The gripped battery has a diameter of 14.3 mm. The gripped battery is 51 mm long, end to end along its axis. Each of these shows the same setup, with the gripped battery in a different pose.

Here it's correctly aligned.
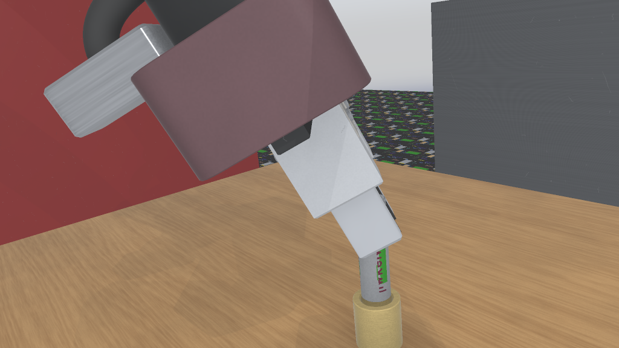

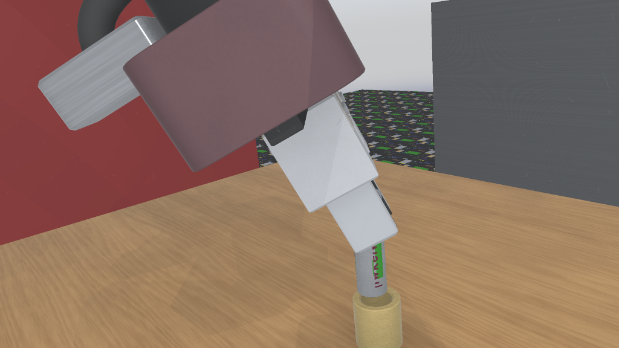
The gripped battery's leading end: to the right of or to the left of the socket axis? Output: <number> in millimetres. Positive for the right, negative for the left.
-1.7

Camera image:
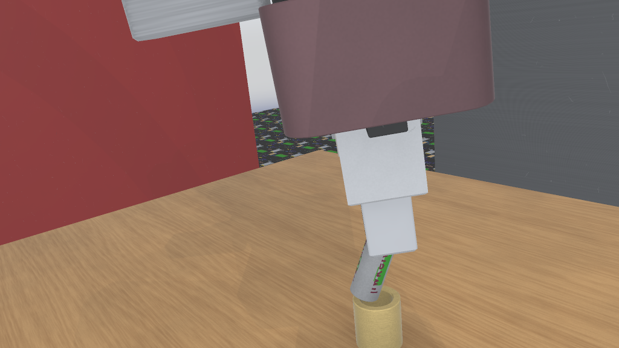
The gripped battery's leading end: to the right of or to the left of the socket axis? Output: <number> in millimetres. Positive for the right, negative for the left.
-5.8

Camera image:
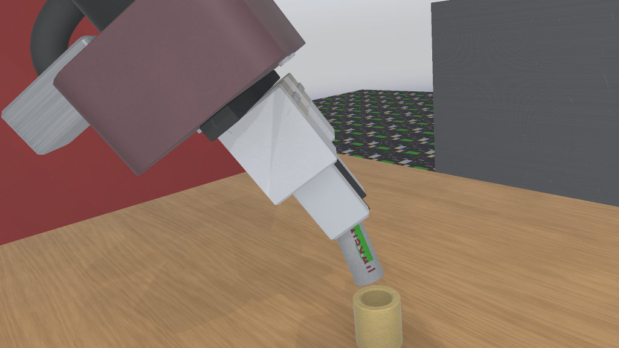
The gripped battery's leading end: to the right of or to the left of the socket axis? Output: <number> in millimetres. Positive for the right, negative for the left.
-2.3

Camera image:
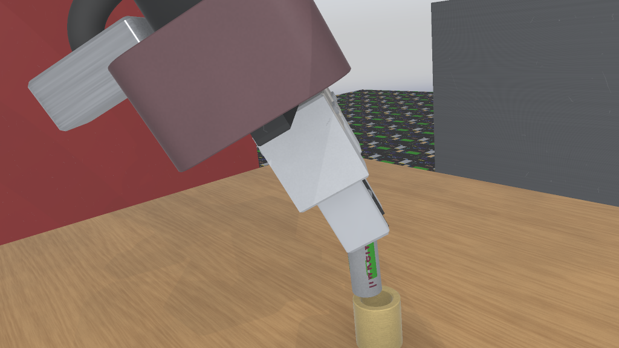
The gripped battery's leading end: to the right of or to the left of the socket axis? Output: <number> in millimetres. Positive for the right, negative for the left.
-4.2

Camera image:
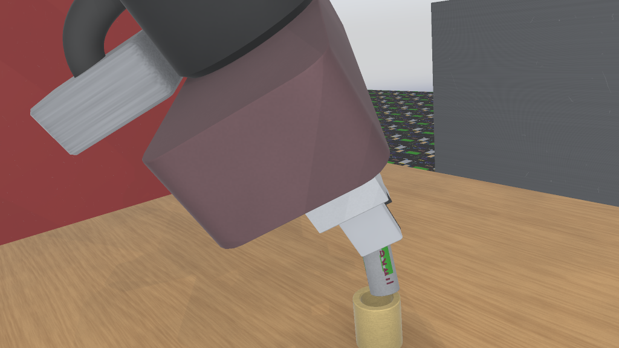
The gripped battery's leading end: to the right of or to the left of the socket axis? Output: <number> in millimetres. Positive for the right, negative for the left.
4.4

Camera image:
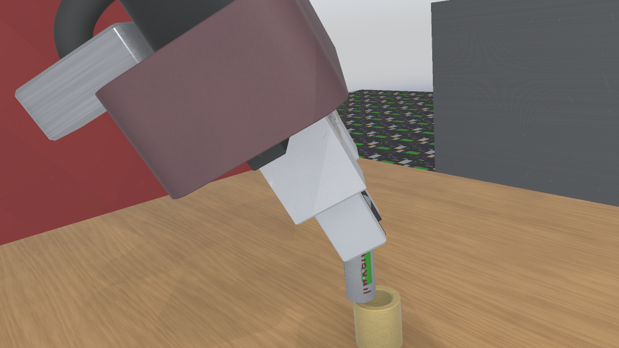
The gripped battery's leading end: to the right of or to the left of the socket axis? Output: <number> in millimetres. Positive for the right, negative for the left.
-7.2

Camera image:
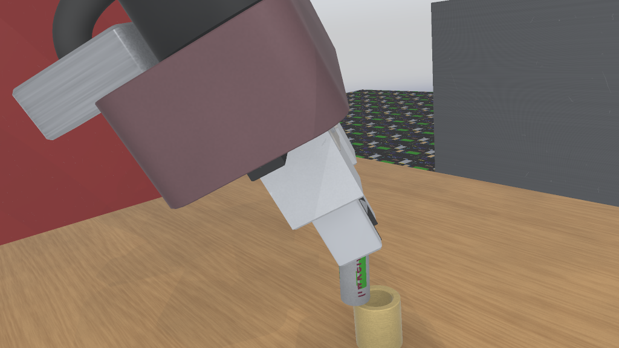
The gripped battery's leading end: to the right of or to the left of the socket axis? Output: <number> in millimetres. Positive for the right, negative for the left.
-10.1
